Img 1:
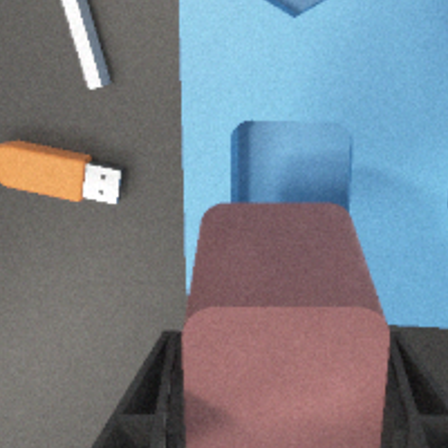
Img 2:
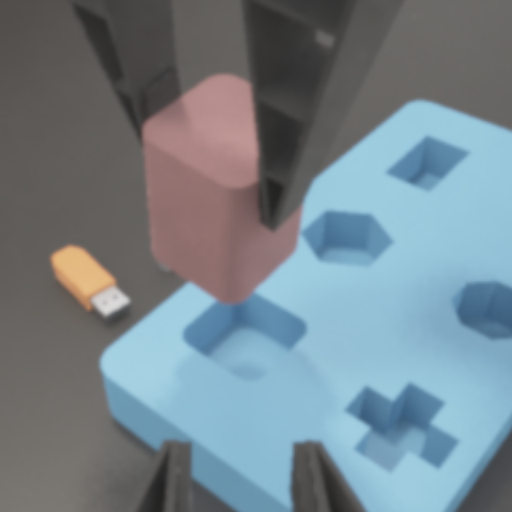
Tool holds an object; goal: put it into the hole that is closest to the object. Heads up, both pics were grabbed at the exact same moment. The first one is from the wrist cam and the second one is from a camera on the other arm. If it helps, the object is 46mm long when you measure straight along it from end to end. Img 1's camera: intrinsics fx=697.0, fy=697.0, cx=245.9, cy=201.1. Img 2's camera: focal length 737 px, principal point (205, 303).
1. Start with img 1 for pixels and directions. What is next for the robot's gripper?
Tilt the object's rear end 6.3° to the left and 2.8° nearer to the camera, pivoting on its leading end. Move the object 9 mm nearer to the camera. Then push it straight in.

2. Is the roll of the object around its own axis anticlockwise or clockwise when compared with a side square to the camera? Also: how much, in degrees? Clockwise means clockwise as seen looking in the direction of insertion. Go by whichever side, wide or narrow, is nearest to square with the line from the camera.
clockwise, 4.6°
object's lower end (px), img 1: (275, 271)
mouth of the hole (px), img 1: (290, 180)
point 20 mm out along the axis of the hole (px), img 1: (286, 202)
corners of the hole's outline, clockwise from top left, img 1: (230, 119), (354, 123), (347, 239), (230, 234)
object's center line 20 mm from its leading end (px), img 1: (278, 315)
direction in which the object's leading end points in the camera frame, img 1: [0.00, -0.38, 0.93]
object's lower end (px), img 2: (225, 246)
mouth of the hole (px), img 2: (244, 331)
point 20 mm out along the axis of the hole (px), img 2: (245, 291)
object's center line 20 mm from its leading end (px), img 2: (226, 199)
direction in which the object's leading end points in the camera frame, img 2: [0.00, 0.61, 0.79]
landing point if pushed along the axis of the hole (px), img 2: (226, 344)
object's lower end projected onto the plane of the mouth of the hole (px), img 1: (285, 208)
